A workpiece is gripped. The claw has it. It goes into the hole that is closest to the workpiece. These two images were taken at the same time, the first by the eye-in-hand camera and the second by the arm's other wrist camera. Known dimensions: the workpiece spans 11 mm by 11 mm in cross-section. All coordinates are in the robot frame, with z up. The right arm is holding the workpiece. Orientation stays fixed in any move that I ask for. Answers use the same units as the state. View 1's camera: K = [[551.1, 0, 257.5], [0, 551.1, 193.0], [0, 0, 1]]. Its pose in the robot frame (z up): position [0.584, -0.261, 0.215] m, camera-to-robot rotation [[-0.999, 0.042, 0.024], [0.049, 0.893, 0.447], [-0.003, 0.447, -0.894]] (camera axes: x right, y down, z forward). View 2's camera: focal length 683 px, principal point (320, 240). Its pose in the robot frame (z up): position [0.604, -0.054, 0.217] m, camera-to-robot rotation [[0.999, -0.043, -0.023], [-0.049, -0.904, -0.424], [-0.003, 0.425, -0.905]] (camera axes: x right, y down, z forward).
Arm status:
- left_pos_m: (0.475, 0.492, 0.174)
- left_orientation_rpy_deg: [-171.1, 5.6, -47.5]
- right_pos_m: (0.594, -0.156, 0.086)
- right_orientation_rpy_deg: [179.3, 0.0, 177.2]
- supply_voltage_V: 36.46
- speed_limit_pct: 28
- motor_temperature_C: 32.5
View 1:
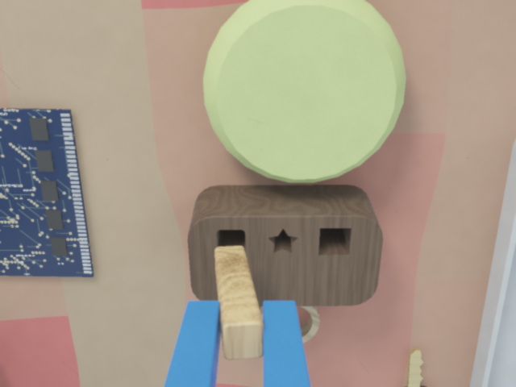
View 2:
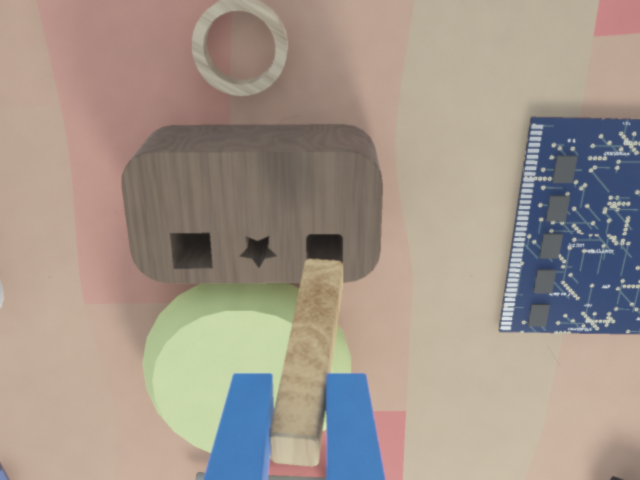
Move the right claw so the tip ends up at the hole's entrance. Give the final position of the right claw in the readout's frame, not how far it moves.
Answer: (0.594, -0.155, 0.072)
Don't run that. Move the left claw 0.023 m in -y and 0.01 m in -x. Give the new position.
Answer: (0.465, 0.469, 0.174)
